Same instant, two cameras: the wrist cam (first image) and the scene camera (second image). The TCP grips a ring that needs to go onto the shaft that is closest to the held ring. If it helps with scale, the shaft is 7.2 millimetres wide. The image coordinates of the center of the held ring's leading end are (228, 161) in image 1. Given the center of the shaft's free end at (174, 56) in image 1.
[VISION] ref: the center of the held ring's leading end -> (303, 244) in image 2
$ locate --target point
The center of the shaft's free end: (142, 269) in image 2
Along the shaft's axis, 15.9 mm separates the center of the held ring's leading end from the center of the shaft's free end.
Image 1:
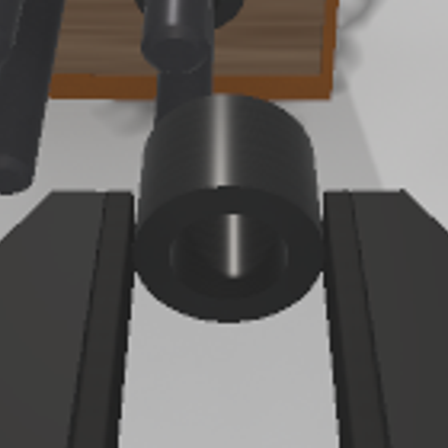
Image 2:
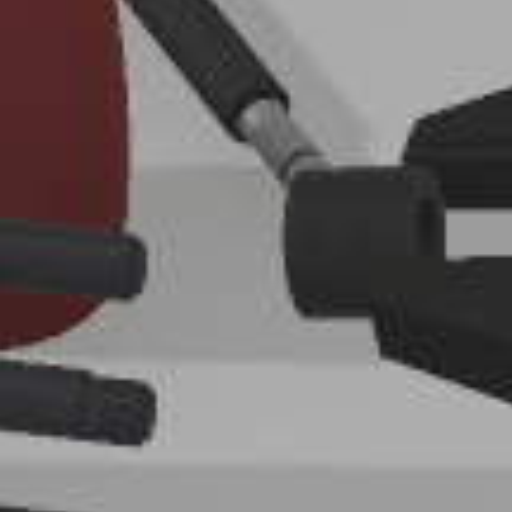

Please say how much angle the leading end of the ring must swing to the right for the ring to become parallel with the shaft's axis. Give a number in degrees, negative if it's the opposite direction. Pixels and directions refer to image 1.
0
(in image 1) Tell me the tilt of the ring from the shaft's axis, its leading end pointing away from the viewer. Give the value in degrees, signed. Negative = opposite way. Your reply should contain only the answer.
+10
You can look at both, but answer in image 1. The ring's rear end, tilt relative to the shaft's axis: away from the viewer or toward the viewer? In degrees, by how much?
10° toward
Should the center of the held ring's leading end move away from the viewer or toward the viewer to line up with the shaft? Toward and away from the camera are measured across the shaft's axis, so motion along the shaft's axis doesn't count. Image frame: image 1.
away
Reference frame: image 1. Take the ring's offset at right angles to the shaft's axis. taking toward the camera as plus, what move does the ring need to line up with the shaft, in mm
-1.3 mm
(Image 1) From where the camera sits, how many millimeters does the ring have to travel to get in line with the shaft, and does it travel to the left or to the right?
5.6 mm, to the left
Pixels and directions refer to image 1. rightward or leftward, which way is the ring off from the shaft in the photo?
rightward
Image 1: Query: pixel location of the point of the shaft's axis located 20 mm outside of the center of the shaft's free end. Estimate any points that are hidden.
(166, 202)
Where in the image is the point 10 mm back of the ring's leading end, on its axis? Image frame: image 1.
(228, 231)
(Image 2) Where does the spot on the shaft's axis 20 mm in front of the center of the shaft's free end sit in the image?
(331, 292)
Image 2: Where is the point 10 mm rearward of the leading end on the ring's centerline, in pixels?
(396, 242)
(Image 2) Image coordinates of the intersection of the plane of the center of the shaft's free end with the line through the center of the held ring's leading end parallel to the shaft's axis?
(154, 226)
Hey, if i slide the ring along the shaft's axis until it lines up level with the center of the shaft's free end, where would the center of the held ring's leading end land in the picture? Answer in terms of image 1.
(228, 48)
